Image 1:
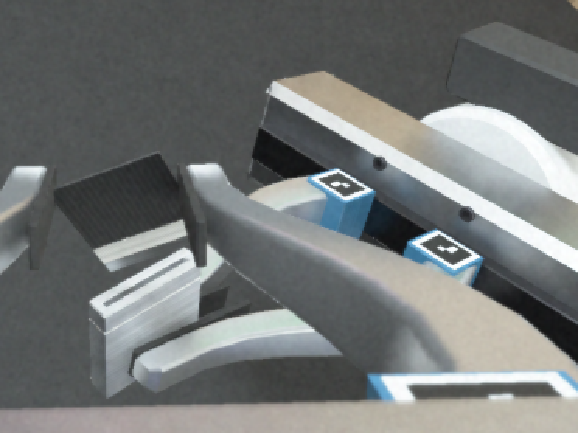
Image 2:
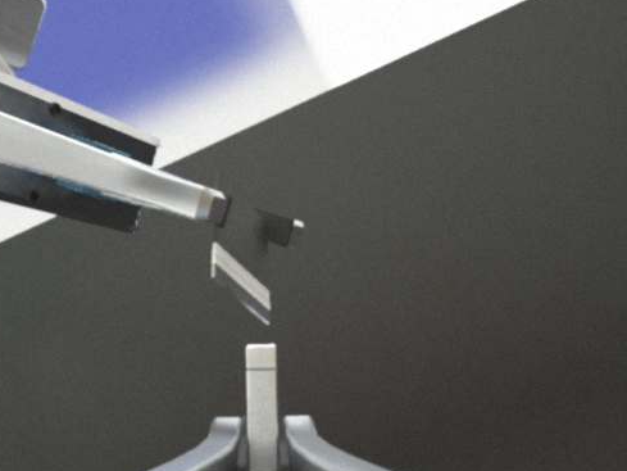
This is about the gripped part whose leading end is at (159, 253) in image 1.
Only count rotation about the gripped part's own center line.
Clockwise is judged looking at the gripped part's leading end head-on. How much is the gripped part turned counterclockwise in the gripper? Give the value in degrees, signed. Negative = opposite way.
-7

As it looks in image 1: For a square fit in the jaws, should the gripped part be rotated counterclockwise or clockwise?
Clockwise

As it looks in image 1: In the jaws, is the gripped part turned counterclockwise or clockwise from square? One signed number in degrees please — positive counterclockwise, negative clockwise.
7

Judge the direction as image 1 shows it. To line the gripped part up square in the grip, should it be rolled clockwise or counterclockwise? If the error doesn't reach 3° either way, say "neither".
Clockwise
